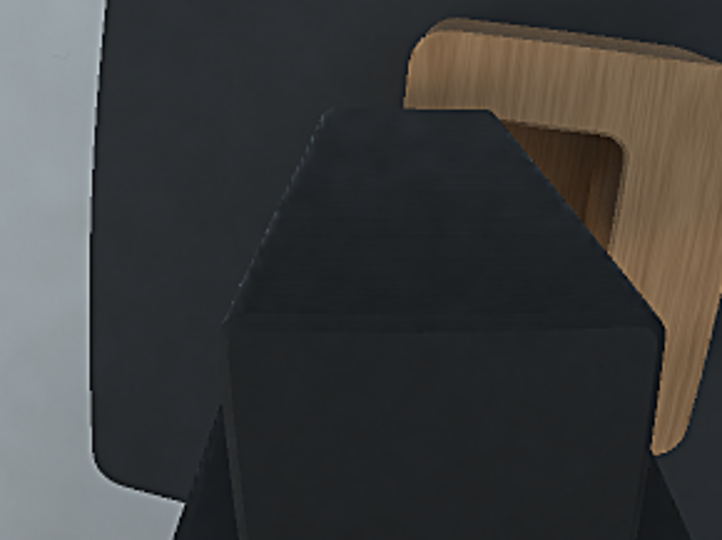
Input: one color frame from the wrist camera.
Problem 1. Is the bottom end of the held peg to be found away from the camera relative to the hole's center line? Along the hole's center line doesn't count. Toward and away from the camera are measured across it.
no

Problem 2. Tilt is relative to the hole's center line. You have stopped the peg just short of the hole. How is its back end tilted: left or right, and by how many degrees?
Right, 6°

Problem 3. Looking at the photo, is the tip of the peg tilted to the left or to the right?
To the left.

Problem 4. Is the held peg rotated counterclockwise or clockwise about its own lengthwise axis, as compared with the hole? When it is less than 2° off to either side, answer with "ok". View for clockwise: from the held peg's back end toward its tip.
counterclockwise

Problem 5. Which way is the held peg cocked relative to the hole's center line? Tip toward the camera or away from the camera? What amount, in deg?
away, 1°

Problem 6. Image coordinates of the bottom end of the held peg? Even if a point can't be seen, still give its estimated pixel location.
(409, 193)

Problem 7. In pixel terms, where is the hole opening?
(520, 219)

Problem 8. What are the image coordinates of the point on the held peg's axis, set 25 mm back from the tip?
(412, 225)

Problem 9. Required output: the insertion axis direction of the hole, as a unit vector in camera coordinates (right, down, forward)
[0.04, -0.19, 0.98]

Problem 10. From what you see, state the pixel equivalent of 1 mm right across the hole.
4.1

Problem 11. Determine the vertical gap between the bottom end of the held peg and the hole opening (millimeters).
6.2 mm

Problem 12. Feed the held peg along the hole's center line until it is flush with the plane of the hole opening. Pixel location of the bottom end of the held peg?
(411, 187)
